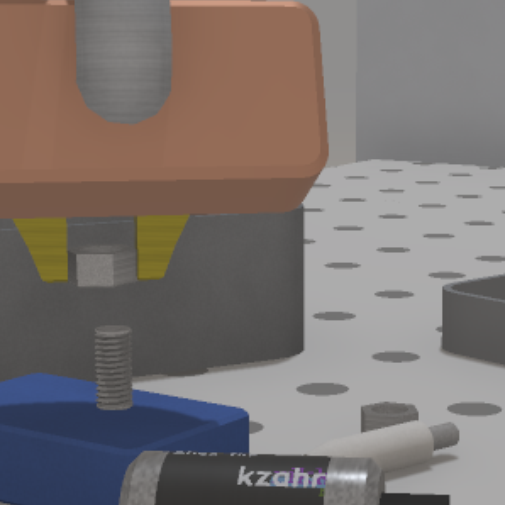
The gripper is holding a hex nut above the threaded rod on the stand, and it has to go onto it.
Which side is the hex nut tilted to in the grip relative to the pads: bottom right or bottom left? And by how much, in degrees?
right, 1°

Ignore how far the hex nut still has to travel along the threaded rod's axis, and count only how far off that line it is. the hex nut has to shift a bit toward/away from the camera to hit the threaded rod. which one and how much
away, 4 mm

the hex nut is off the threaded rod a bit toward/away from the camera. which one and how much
toward, 4 mm

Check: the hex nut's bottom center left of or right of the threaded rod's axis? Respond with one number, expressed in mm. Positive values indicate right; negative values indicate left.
-2

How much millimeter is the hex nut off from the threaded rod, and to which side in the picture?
2 mm to the left
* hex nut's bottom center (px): [102, 281]
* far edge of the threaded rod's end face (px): [112, 324]
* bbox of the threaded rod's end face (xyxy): [94, 324, 131, 332]
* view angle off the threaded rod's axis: 78°
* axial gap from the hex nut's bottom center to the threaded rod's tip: 11 mm
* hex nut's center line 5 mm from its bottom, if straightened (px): [101, 257]
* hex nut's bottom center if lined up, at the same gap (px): [111, 277]
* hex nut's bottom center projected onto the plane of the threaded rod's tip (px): [103, 333]
